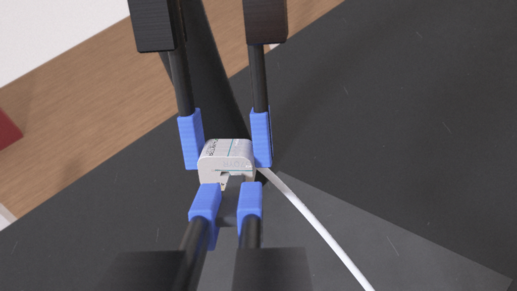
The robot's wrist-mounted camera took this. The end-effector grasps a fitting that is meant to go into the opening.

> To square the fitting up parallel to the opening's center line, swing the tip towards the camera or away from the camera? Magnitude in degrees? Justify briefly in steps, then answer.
Tip at [238, 175]
50 mm back along its center line: [228, 214]
If it were straight, that would be at [218, 255]
The difference has a component of 35.4 px towards the camera
At about 2.0 px/mm, that's 35.4 / 2.0 = 17.7 mm
Its tail end leans asin(17.7 / 50) = 21° that way, so its tip points away from the camera
So: 21° towards
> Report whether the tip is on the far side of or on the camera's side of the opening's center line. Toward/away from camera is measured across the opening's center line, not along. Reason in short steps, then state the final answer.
Tip at [238, 175], opening at [225, 173]
Gap along the axis ≈ 1.0 mm
Pushed straight in, it lands at [238, 174]
Its miss has a component of 3.0 px towards the camera
Scale that way ≈ 1.7 px/mm
Offset = 3.0 / 1.7 = 1.8 mm
So: Camera's side
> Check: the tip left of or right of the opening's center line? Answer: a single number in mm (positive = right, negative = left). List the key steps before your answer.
Tip at [238, 175], opening at [225, 173]
Gap along the axis ≈ 1.0 mm
Pushed straight in, it lands at [238, 174]
Its miss has a component of 12.6 px right
Scale that way ≈ 2.12 px/mm
Offset = 12.6 / 2.12 = 5.9 mm
So: 5.9
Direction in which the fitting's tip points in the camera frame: [0.02, -0.21, 0.98]
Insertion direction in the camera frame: [0.10, -0.53, 0.84]
